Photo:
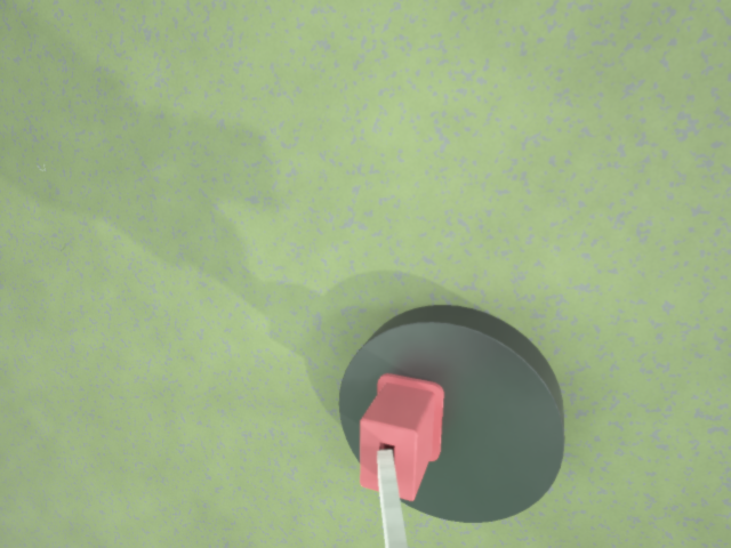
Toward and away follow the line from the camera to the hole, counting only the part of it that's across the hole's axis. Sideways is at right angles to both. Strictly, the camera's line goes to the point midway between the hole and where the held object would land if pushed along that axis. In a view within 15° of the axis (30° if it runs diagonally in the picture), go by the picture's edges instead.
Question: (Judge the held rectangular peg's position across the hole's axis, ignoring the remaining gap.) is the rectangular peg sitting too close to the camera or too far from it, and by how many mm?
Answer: too far from the camera, 0.8 mm

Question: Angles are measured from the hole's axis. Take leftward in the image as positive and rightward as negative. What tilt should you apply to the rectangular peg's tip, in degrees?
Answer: -23°

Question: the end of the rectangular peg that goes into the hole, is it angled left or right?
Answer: left
